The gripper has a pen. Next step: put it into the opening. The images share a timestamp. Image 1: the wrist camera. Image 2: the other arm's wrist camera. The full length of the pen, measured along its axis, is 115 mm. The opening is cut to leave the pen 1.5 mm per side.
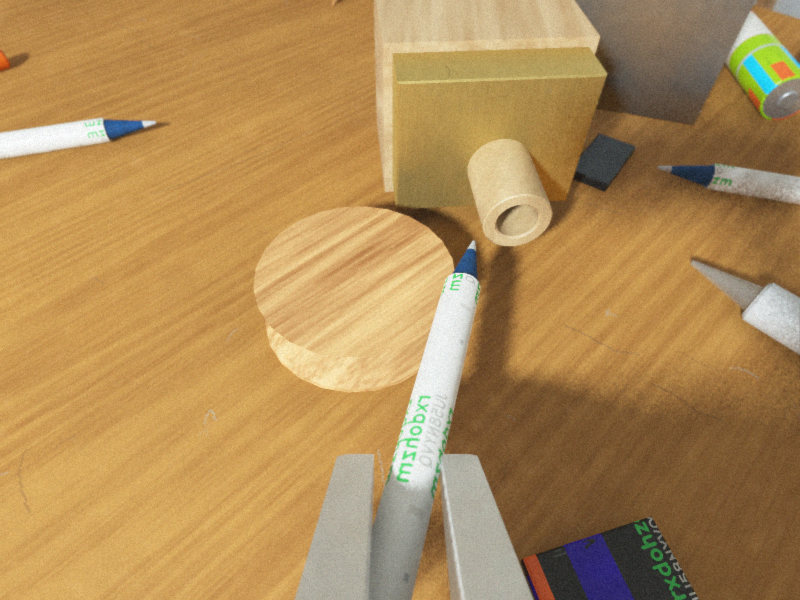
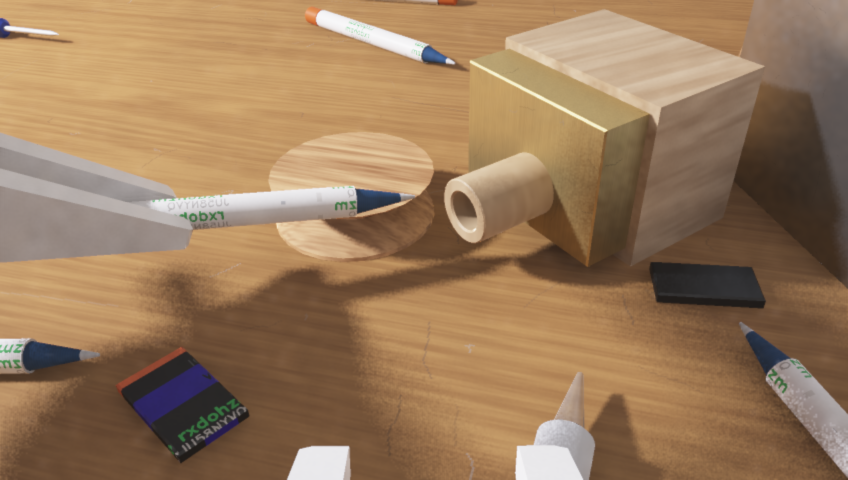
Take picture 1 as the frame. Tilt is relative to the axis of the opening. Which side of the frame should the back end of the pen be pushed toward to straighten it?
Right

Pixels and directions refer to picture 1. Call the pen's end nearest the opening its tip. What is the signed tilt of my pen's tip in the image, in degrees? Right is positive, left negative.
17°

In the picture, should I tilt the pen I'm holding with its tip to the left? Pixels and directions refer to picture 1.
Yes

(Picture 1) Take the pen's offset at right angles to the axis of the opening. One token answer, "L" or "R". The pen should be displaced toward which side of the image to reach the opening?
R

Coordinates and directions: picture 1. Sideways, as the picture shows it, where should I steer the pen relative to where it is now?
Further right

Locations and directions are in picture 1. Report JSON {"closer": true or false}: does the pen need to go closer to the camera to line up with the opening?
{"closer": false}

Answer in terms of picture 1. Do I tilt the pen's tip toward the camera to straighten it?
Yes.

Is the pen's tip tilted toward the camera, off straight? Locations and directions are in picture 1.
No.

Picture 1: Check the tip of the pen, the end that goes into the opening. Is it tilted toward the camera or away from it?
Away from it
